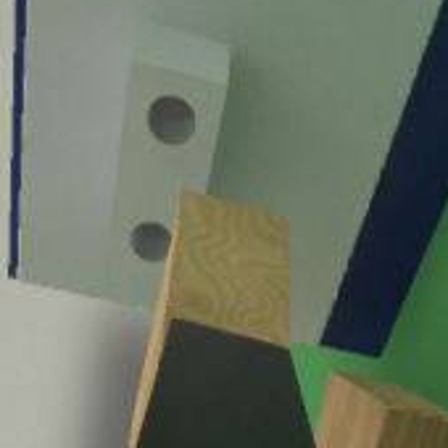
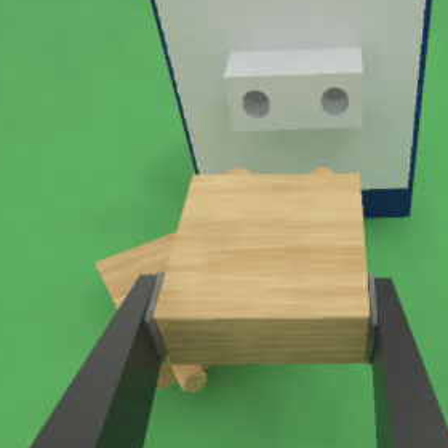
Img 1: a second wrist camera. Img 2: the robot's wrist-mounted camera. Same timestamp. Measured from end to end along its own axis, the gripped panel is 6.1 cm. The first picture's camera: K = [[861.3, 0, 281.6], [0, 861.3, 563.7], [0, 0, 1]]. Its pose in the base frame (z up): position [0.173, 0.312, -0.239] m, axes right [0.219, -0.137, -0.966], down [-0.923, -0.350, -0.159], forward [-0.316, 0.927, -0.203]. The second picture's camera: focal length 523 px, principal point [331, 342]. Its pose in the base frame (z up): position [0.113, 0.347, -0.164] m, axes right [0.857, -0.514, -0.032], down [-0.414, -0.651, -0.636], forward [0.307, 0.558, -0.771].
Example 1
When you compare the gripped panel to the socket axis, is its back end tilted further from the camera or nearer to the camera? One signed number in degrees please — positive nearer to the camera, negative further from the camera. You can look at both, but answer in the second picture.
0
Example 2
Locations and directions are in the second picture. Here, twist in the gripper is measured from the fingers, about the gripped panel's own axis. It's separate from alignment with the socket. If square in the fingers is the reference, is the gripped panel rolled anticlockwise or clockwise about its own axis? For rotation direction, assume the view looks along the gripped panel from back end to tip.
anticlockwise
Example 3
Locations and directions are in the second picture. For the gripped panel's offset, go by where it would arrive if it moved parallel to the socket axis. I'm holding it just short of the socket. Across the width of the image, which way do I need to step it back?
To the right.
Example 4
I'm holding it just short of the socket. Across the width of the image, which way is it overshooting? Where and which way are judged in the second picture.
To the left.
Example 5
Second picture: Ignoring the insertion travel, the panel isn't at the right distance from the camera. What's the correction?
Bring it closer to the camera.
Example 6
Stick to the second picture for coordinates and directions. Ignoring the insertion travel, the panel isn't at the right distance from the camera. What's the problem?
It's too far from the camera.
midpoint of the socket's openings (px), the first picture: [161, 185]
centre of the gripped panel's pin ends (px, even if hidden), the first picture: [206, 289]
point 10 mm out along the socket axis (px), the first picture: [156, 212]
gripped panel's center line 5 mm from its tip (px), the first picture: [204, 306]
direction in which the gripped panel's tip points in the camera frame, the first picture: [-0.01, -0.77, 0.64]
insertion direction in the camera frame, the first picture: [-0.01, -0.77, 0.64]
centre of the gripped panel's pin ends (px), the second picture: [280, 178]
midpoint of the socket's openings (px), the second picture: [295, 103]
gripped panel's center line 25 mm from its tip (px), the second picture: [275, 234]
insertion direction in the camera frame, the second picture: [-0.01, -0.77, 0.64]
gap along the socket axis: 23 mm
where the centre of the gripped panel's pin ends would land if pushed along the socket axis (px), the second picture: [284, 136]
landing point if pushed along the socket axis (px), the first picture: [212, 219]
